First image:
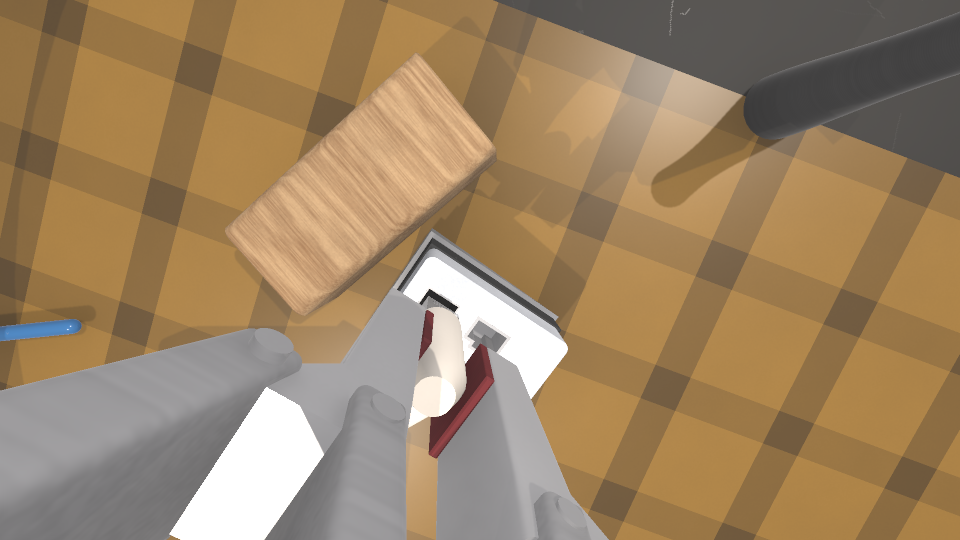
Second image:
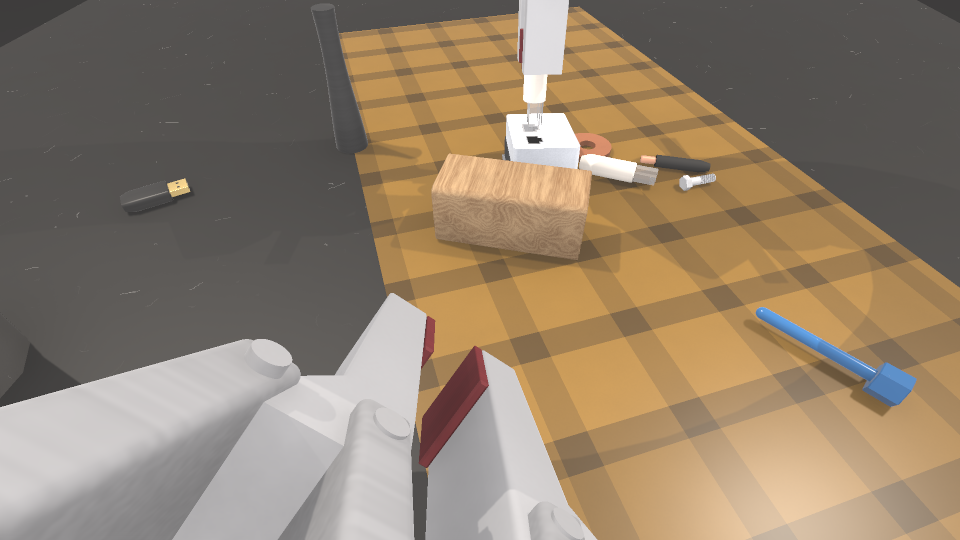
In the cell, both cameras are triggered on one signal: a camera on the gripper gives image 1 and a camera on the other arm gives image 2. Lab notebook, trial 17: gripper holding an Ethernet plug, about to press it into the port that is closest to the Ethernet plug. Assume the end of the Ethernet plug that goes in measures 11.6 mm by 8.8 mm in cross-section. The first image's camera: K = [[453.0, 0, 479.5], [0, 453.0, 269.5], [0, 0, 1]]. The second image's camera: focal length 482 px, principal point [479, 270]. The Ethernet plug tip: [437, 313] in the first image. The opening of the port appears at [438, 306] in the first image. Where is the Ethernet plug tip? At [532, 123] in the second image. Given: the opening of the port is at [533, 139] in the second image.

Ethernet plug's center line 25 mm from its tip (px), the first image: [436, 342]
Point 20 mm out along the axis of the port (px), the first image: [437, 325]
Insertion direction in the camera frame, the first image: [-0.07, -0.22, 0.97]
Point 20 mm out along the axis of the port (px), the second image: [534, 109]
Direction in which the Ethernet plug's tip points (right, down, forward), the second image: [0.01, 0.79, 0.61]
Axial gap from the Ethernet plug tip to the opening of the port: 11.0 mm
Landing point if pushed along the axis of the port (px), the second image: [531, 140]
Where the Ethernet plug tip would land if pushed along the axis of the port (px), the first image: [438, 303]
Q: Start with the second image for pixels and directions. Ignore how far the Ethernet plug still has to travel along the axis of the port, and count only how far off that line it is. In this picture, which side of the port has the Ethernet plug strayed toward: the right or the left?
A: It has strayed toward the left.
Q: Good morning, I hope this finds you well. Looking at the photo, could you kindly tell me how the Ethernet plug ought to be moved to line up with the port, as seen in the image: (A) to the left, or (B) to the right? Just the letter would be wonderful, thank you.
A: B
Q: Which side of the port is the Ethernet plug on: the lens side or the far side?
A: the lens side
